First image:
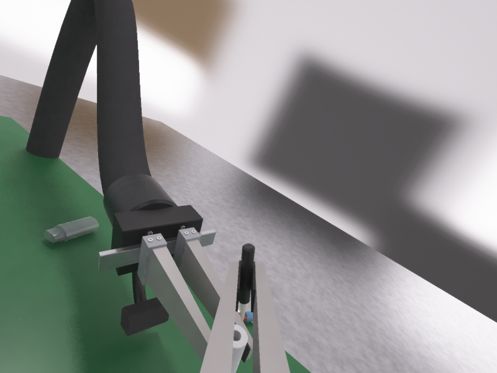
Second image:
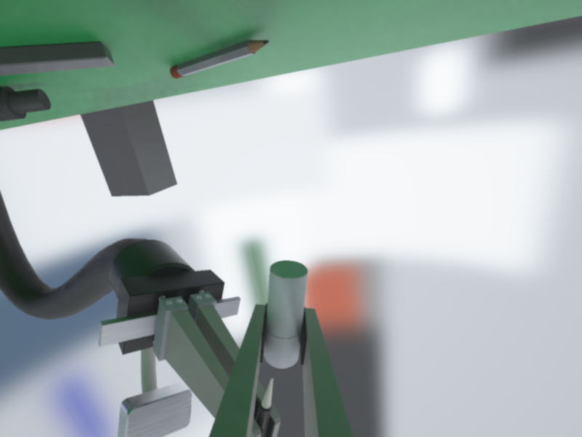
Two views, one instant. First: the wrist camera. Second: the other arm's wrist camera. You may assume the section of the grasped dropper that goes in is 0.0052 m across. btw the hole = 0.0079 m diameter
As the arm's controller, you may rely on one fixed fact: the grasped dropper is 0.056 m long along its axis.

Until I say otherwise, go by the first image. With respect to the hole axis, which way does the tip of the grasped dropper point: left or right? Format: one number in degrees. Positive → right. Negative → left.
10

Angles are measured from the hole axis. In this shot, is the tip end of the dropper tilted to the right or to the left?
It's tilted to the right.

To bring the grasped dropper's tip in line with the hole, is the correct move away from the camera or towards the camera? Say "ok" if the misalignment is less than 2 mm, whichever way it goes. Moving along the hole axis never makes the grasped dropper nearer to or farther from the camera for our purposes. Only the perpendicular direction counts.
Away
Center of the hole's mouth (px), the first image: [235, 335]
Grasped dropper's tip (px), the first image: [242, 321]
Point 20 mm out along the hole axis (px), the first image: [242, 314]
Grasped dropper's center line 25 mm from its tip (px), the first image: [244, 290]
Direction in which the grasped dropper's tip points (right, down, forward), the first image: [-0.08, 0.94, 0.34]
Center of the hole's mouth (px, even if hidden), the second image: [281, 355]
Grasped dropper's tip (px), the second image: [272, 378]
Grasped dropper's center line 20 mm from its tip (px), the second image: [265, 409]
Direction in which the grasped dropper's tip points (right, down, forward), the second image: [0.21, -0.96, -0.18]
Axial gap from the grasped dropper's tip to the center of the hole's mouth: 1.99 cm
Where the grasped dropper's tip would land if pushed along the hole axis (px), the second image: [274, 348]
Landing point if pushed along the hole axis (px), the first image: [234, 342]

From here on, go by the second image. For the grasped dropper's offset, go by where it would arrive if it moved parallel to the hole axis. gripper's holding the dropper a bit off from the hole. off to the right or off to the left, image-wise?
to the left
